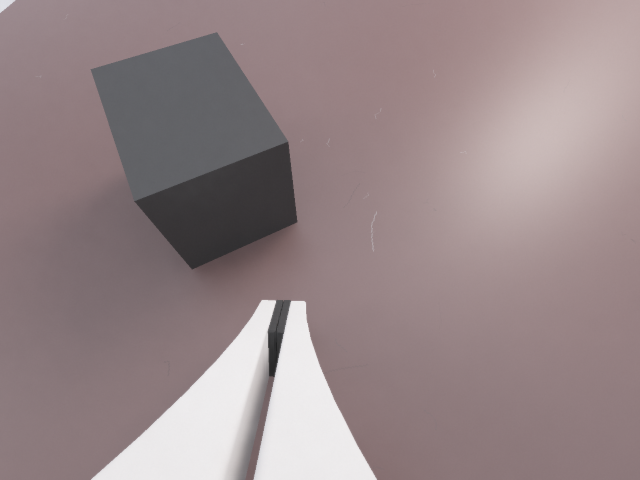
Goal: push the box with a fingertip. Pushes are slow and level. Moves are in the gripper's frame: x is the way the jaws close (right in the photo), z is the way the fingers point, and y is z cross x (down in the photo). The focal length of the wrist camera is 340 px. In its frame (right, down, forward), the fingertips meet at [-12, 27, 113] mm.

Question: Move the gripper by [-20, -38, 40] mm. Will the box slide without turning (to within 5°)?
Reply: No.
